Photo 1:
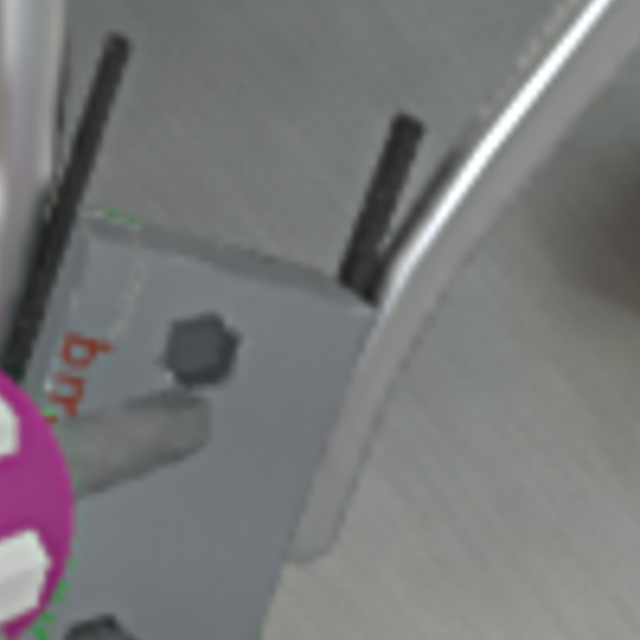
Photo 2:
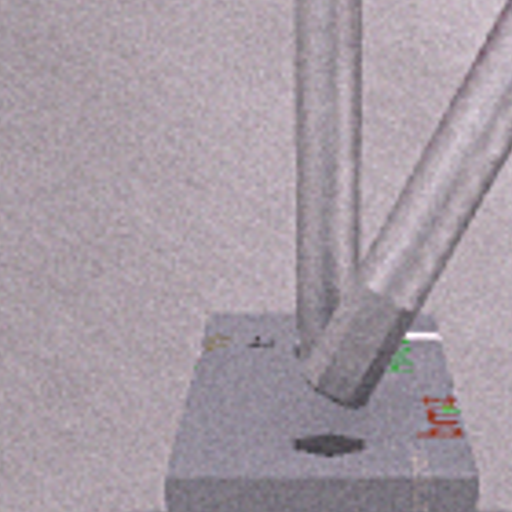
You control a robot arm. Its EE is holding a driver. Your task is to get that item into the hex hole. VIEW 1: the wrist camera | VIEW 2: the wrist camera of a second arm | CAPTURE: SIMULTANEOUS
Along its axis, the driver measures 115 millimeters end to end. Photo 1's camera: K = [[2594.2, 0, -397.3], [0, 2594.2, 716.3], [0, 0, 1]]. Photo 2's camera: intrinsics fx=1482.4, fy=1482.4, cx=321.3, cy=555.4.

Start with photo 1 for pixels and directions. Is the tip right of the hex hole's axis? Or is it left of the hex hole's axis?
left
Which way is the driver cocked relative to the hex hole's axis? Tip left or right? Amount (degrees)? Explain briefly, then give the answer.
Tip at (181, 423)
30 mm back along its center line: (46, 467)
If it were straight, that would be at (244, 504)
The difference has a component of 193.2 px left
At about 13.31 px/mm, that's 193.2 / 13.31 = 14.5 mm
Its back end leans asin(14.5 / 30) = 29° that way, so its tip points right
So: 29 degrees right
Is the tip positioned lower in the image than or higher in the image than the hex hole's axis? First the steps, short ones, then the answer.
Tip at (181, 423), hex hole at (200, 353)
Gap along the axis ≈ 2.4 mm
Pushed straight in, it lands at (177, 417)
Its miss has a component of 64.4 px down in the image
Scale that way ≈ 11.46 px/mm
Offset = 64.4 / 11.46 = 5.6 mm
So: lower
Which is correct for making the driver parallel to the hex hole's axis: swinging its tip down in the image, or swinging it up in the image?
up
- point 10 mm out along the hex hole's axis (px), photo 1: (220, 375)
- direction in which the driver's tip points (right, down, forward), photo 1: [0.53, -0.21, 0.82]
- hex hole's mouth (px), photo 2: (329, 441)
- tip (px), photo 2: (330, 393)
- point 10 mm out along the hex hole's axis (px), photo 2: (329, 326)
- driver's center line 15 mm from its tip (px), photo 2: (416, 242)
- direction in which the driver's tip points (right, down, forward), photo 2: [-0.48, 0.83, 0.29]
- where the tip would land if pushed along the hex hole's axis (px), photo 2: (330, 419)
